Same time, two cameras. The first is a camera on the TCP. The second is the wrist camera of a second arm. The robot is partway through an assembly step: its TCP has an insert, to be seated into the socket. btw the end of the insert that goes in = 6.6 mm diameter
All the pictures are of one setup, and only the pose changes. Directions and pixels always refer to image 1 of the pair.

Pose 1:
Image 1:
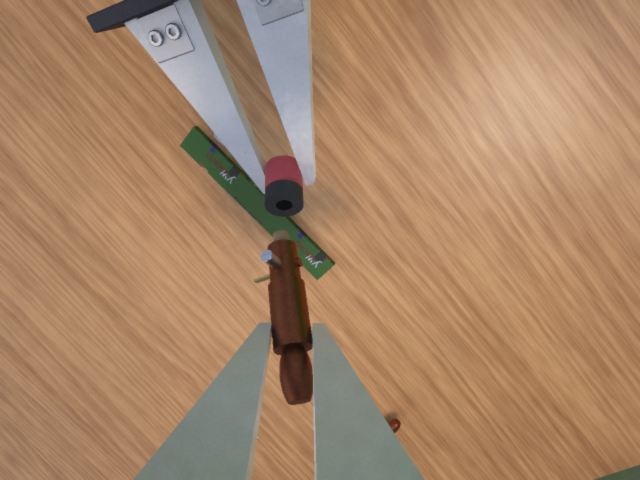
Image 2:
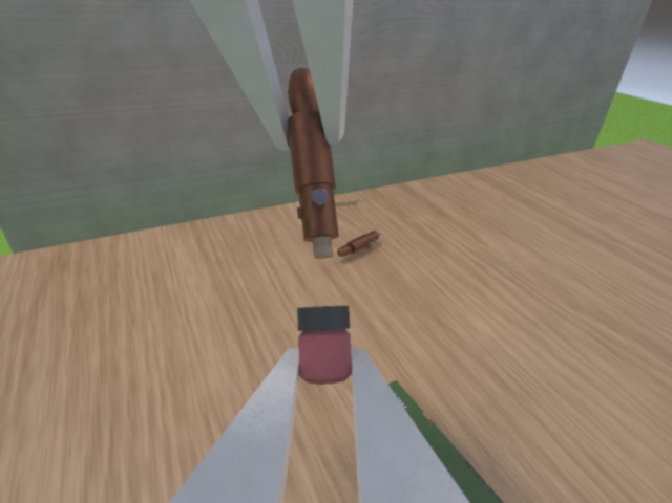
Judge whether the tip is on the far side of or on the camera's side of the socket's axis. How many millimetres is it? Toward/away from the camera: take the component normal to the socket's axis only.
camera's side, 1 mm
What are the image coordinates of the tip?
x=280, y=234
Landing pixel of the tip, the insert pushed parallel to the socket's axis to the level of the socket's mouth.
x=280, y=203
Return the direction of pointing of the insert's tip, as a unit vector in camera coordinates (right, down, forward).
[-0.15, -0.84, 0.53]

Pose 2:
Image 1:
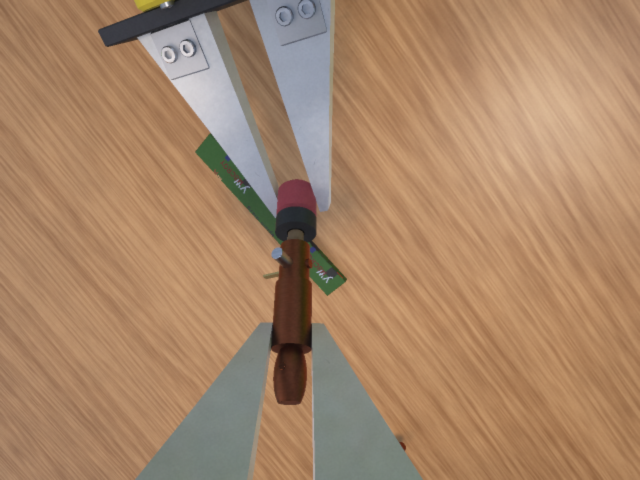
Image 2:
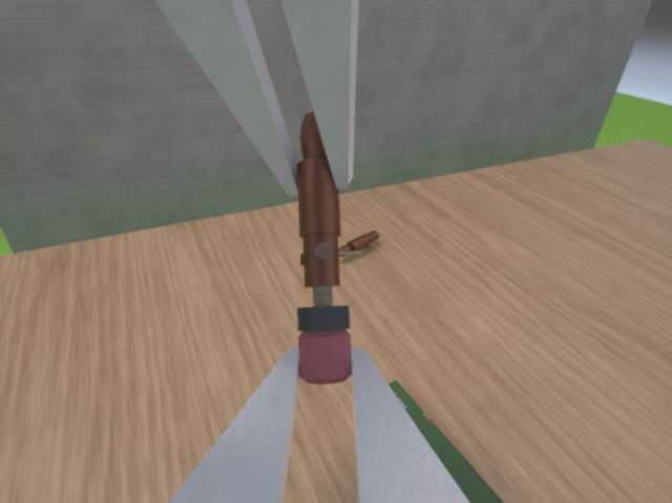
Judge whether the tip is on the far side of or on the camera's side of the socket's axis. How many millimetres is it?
0 mm
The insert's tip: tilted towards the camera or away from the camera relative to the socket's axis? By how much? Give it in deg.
0°
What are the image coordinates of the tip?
x=295, y=233
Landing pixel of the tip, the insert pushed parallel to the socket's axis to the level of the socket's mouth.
x=295, y=233
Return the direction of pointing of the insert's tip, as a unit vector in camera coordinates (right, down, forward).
[0.00, -0.84, 0.54]

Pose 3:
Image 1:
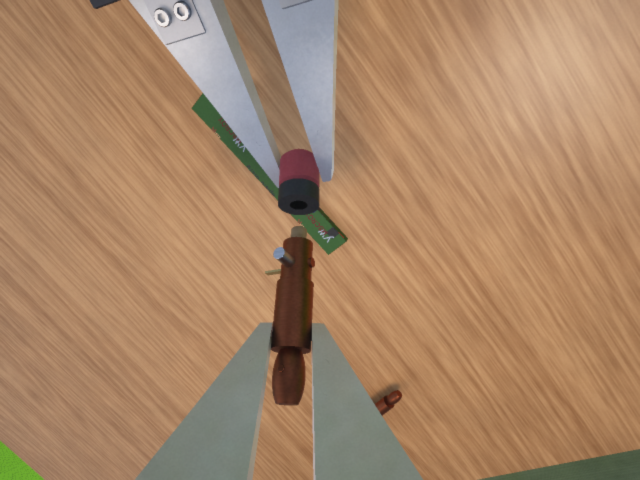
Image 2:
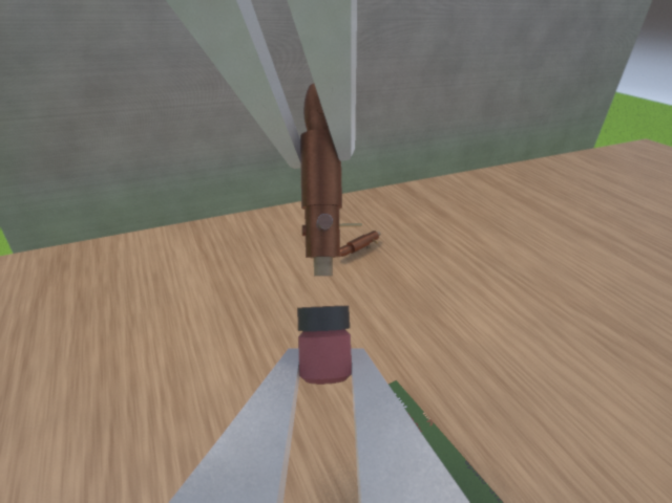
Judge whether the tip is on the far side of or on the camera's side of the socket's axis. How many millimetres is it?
far side, 2 mm
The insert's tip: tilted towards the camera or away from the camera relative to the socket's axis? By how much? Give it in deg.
away, 2°
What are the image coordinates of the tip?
x=299, y=229
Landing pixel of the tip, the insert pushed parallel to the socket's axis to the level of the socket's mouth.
x=299, y=207
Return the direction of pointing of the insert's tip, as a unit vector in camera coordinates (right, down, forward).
[0.04, -0.88, 0.46]

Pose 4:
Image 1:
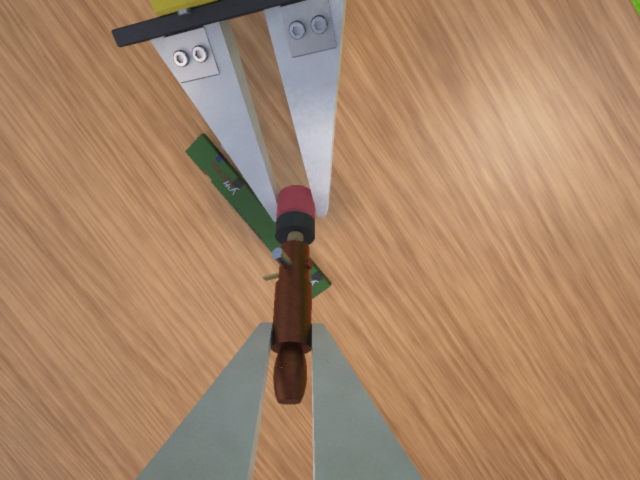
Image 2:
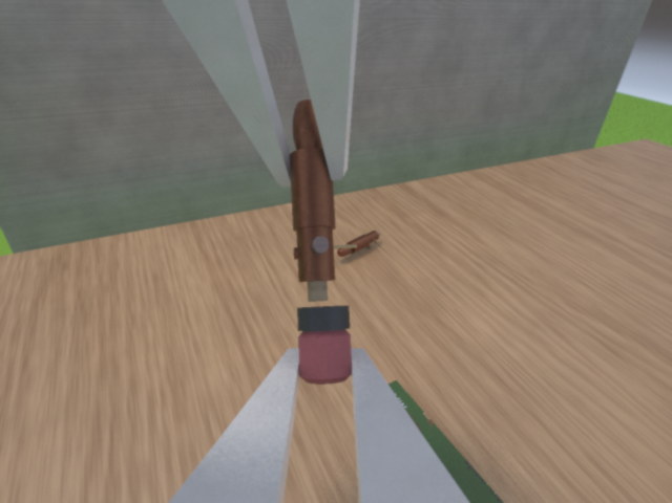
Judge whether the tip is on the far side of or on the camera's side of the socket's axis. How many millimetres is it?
camera's side, 4 mm
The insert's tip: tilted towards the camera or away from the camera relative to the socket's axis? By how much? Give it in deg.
away, 2°
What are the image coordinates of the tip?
x=295, y=235
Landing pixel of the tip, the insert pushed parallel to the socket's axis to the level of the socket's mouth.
x=295, y=232
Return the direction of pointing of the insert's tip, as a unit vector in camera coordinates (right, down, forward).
[0.00, -0.82, 0.57]

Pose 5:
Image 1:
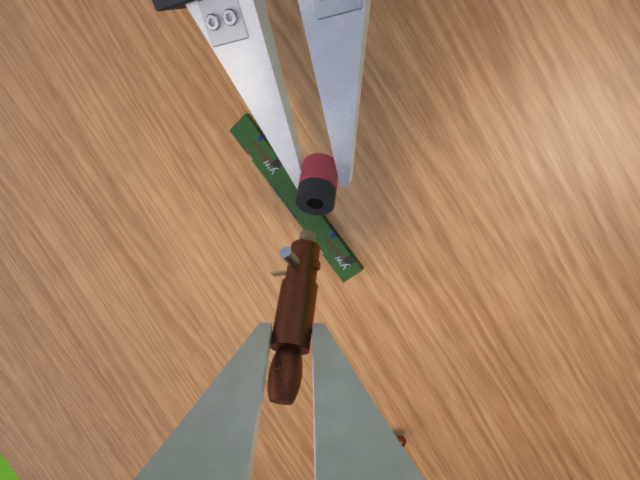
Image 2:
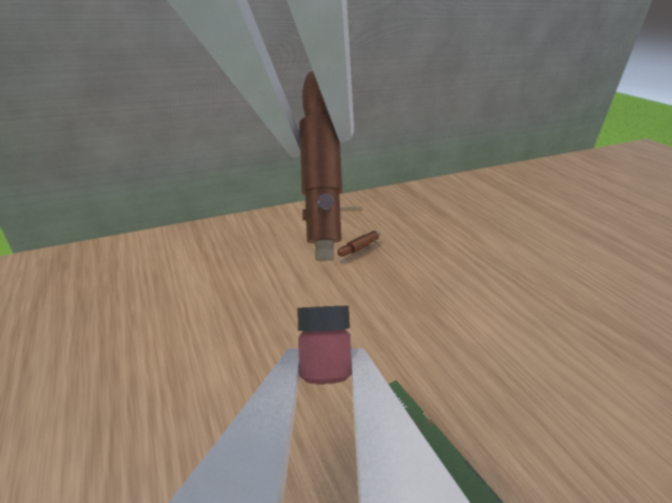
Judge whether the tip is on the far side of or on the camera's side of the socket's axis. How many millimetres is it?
far side, 1 mm
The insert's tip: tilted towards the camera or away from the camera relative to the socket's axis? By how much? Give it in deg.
0°
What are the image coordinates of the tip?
x=307, y=233
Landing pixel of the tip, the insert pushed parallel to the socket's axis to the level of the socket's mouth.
x=312, y=204
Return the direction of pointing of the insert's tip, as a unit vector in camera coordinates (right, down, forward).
[0.12, -0.84, 0.53]
